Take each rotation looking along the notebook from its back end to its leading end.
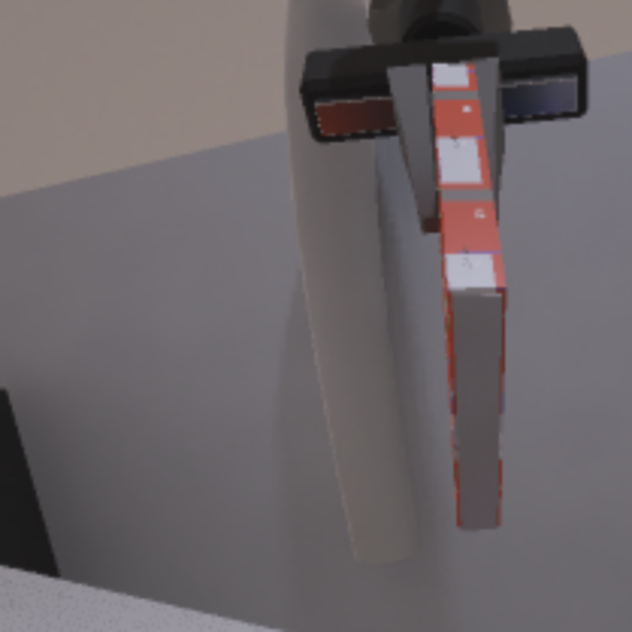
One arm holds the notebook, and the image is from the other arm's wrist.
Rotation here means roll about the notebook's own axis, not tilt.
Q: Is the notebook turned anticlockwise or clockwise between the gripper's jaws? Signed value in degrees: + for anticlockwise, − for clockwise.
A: 5.7
